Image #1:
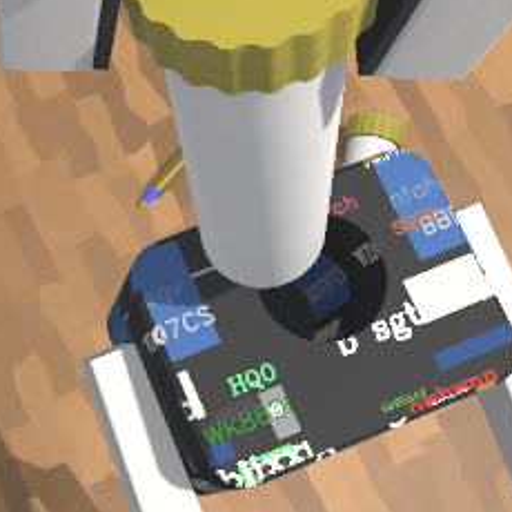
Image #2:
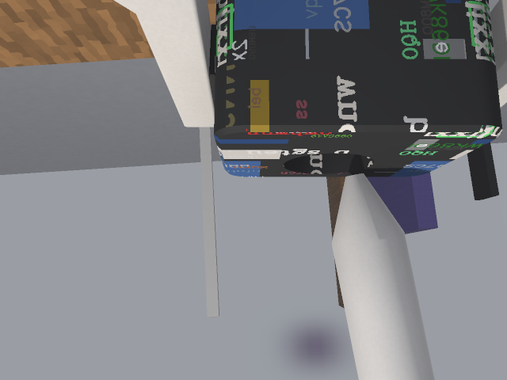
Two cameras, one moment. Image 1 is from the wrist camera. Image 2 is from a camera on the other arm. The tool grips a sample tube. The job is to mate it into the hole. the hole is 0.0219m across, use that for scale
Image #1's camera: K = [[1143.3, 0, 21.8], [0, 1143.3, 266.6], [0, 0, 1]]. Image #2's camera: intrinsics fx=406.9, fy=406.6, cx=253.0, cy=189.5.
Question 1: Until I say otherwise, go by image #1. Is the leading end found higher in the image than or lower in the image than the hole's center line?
Higher
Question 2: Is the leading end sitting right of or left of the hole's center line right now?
Left
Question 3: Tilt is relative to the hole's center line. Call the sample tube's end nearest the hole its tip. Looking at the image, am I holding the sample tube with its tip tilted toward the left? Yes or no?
No
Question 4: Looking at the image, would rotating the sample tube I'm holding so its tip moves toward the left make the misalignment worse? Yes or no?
No
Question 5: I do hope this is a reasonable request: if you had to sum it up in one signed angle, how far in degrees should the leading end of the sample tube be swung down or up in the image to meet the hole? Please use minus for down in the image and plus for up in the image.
+3.0°
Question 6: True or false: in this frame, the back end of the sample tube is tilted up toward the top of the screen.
True
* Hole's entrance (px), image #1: [321, 277]
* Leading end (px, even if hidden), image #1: [263, 259]
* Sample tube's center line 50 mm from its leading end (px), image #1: [258, 147]
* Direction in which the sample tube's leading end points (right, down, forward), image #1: [0.21, 0.27, 0.94]
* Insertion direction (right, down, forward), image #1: [-0.02, 0.22, 0.97]
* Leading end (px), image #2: [354, 174]
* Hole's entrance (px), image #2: [327, 164]
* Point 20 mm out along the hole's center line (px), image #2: [330, 246]
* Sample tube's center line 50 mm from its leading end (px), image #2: [393, 365]
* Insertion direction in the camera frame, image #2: [0.00, -0.99, 0.17]
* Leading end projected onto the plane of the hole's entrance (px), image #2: [354, 170]
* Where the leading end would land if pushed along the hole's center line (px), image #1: [261, 261]
